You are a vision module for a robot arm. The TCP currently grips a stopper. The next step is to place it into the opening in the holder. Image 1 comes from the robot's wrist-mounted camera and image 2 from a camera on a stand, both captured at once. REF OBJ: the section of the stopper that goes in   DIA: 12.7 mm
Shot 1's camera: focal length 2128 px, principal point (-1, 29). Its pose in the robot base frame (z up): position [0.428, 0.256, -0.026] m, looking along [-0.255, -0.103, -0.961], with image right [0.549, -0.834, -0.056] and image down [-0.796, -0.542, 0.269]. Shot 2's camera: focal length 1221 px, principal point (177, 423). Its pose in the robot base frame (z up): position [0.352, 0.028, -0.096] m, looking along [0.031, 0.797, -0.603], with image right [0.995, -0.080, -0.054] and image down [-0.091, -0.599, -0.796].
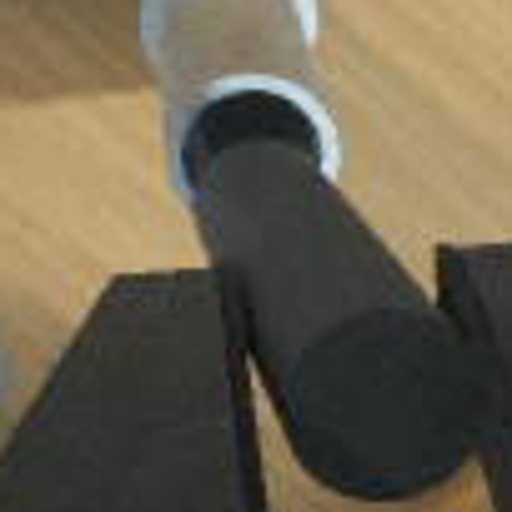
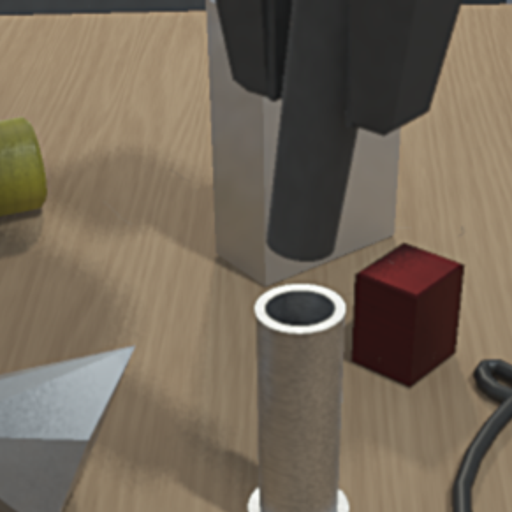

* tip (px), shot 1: (260, 205)
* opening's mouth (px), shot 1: (251, 156)
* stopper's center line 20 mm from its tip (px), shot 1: (306, 279)
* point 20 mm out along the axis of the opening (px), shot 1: (265, 235)
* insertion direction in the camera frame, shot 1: [0.06, -0.27, 0.96]
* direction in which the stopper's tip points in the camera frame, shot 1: [-0.06, -0.20, 0.98]
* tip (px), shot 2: (300, 243)
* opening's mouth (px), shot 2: (300, 307)
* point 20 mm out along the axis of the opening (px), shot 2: (300, 205)
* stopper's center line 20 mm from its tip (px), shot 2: (317, 136)
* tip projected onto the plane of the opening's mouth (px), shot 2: (300, 307)
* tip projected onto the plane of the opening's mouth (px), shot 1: (251, 156)
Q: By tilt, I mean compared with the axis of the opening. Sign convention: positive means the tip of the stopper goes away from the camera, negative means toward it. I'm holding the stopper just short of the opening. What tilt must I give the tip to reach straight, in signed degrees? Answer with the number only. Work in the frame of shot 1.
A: -3
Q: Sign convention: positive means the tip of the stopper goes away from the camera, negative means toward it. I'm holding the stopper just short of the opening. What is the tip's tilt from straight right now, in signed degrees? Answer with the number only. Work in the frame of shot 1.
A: 3
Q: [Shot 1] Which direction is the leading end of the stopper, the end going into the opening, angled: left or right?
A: left
